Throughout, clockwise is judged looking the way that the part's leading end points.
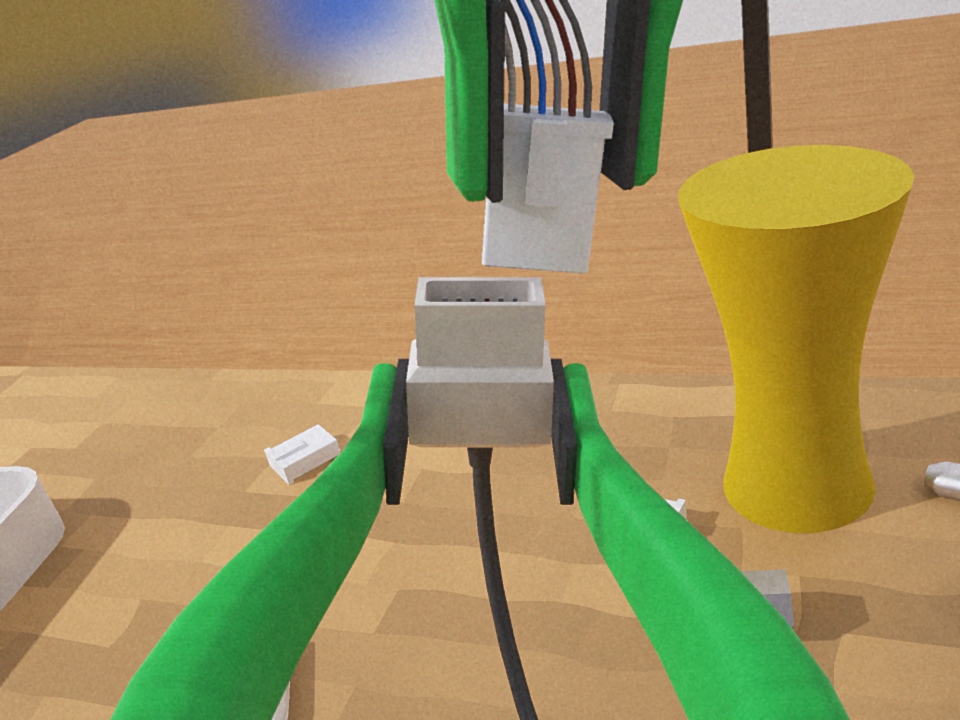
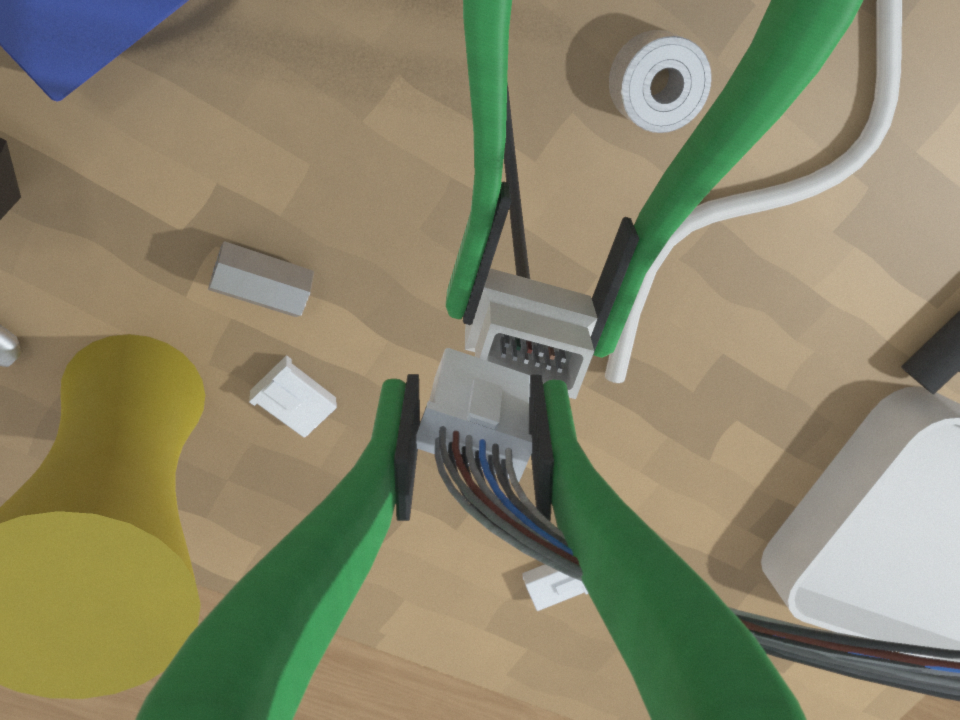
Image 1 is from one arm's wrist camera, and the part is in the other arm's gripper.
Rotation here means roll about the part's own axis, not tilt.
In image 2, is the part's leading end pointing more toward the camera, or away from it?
away

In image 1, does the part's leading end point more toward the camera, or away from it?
away

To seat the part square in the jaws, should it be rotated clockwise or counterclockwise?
counterclockwise

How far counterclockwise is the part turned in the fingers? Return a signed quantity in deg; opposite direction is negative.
-19
